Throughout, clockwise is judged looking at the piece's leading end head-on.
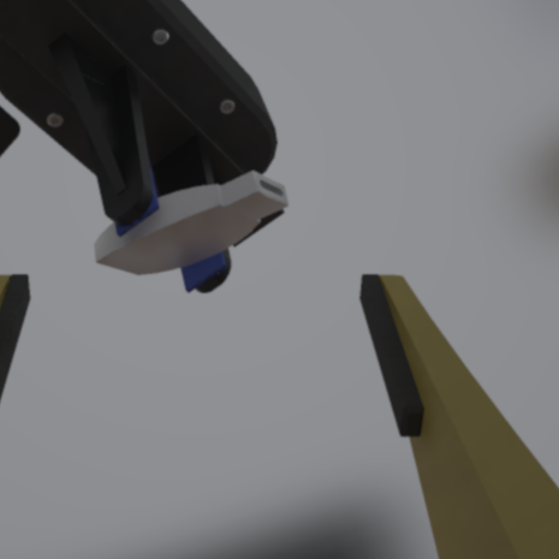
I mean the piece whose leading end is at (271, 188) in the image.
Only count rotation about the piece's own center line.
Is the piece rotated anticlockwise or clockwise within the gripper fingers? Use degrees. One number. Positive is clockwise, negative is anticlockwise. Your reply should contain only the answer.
-20

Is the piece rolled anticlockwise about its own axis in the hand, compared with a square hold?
Yes
